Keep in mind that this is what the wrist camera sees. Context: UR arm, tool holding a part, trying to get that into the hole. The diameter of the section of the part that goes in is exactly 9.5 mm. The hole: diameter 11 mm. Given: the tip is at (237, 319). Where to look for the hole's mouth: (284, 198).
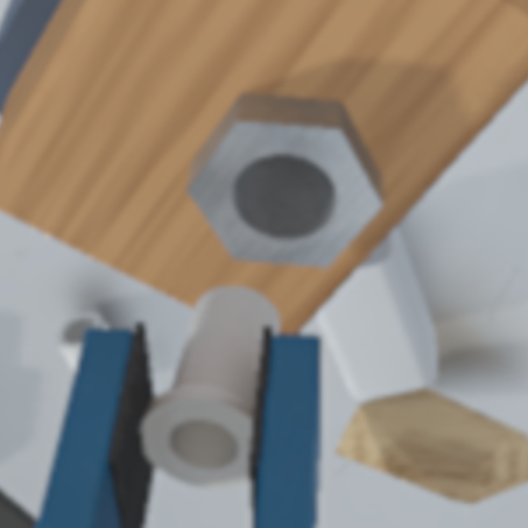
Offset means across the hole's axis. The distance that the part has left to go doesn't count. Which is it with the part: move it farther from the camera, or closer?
Move it closer to the camera, 14.9 mm.
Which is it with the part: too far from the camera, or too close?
Too far from the camera, 14.9 mm.
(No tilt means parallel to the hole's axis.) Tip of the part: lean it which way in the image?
Left
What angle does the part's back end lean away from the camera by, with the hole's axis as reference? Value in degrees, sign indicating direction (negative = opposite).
-1
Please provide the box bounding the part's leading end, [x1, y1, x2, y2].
[195, 285, 279, 351]
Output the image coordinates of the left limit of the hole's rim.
(232, 191)
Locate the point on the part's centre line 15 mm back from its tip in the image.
(212, 413)
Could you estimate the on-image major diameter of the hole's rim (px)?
105 px
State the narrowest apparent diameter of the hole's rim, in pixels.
85 px
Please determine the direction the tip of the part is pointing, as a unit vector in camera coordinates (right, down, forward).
[0.10, -0.70, 0.71]
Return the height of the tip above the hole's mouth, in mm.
3.2 mm
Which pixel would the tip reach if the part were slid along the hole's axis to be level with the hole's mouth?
(239, 300)
